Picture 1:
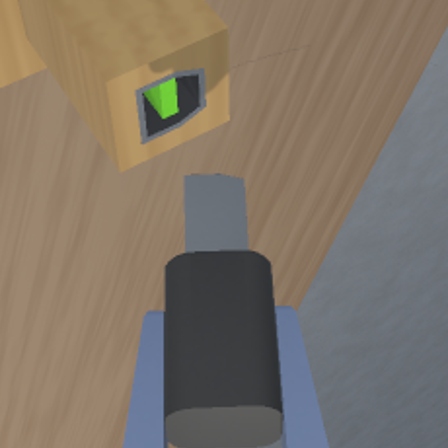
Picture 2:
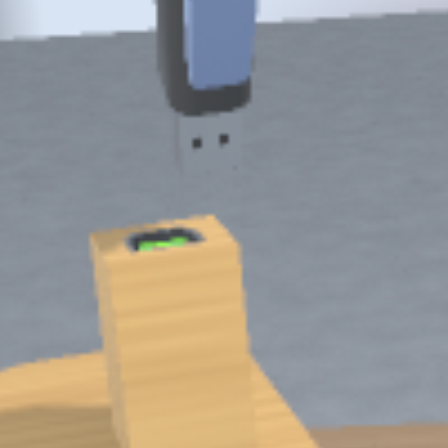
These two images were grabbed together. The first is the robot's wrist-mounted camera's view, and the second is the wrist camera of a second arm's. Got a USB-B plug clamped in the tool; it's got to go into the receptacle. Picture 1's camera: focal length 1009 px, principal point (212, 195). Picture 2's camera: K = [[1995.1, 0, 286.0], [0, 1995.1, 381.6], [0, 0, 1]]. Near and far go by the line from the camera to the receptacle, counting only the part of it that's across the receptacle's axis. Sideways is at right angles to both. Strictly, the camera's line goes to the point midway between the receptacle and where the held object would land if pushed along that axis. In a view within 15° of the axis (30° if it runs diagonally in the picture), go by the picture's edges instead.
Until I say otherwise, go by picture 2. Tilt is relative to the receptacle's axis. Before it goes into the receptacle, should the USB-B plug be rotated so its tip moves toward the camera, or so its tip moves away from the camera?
It should be rotated so its tip moves toward the camera.
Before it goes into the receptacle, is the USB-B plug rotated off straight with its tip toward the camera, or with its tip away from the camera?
It's rotated with its tip away from the camera.
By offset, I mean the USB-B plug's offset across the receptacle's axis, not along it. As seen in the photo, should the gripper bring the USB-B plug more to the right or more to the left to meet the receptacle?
It should bring it more to the left.
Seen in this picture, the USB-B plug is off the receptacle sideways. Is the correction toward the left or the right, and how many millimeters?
Toward the left, 7 mm
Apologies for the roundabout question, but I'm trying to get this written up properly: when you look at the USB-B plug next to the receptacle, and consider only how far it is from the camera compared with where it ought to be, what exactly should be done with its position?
Move it closer to the camera
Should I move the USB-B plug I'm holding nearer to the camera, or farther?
I should move it nearer.
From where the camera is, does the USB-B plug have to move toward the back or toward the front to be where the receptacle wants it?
front
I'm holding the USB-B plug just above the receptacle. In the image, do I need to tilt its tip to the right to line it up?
Yes
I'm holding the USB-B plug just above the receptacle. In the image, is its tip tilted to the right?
No
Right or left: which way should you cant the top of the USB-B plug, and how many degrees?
Left, 4 degrees
